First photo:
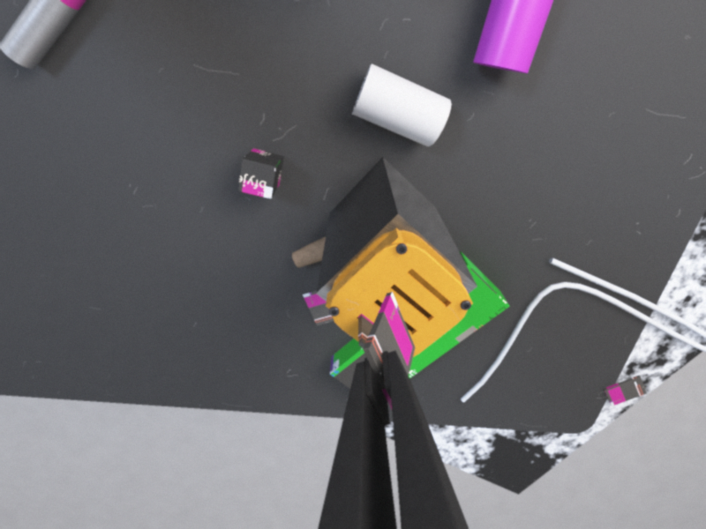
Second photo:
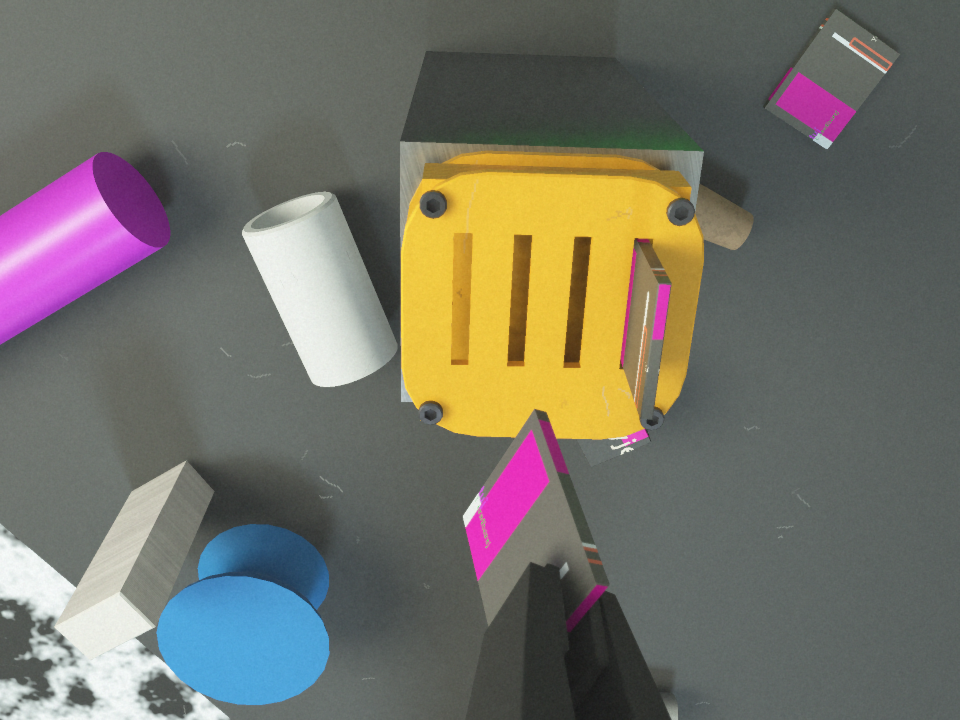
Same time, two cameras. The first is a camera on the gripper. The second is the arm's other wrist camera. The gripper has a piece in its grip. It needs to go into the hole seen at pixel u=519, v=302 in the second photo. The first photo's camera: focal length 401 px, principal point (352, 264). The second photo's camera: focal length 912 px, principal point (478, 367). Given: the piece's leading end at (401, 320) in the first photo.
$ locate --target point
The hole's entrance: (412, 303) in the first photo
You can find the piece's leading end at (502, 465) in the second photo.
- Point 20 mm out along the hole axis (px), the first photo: (418, 330)

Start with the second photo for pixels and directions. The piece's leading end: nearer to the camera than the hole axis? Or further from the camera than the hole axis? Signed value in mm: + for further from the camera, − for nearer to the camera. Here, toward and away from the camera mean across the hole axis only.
13.8

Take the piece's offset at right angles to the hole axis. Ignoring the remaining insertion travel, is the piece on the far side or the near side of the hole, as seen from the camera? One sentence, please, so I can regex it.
It is on the far side.

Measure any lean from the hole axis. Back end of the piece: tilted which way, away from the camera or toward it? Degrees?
Away from the camera, 13.5°

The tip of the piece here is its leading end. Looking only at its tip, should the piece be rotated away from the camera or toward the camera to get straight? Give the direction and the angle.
Away from the camera, 13.5°

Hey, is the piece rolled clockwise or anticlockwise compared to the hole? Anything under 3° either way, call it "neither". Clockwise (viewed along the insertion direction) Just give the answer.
Clockwise
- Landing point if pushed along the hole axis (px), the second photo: (497, 374)
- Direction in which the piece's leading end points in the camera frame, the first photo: [0.28, -0.44, 0.85]

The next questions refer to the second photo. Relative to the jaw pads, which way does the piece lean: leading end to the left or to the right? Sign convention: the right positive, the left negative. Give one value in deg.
-15.2
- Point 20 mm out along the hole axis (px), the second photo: (526, 352)
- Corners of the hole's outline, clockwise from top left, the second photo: (514, 234), (533, 235), (524, 366), (507, 366)

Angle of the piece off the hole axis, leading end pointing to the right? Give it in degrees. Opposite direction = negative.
-9.0

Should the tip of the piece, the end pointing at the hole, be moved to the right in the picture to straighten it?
Yes
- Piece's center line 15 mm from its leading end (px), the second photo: (524, 540)
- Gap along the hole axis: 30.2 mm
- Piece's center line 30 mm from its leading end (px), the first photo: (382, 377)
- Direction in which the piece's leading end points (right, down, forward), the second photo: [-0.19, -0.63, 0.76]

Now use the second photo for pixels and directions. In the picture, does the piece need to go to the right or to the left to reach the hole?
It needs to go to the right.

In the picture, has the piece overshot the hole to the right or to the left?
It has overshot to the left.
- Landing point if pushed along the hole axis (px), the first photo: (394, 278)
